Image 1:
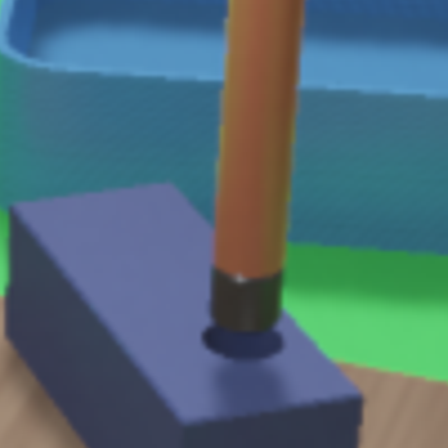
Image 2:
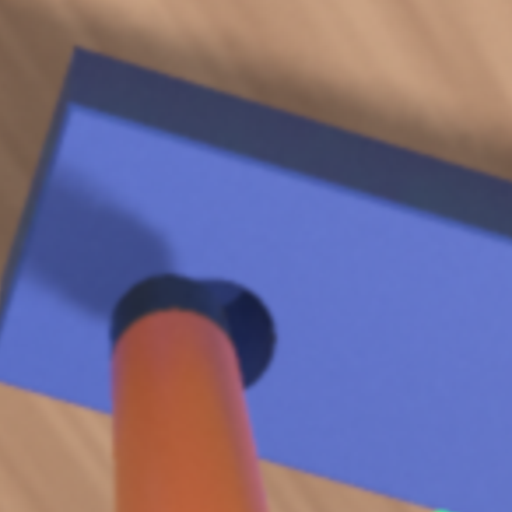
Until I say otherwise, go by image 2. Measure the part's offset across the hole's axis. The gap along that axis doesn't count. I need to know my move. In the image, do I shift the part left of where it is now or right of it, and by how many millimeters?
Right of it, 4.3 mm
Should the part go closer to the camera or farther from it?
Farther
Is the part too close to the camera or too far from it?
Too close
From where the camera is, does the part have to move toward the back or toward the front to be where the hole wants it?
back
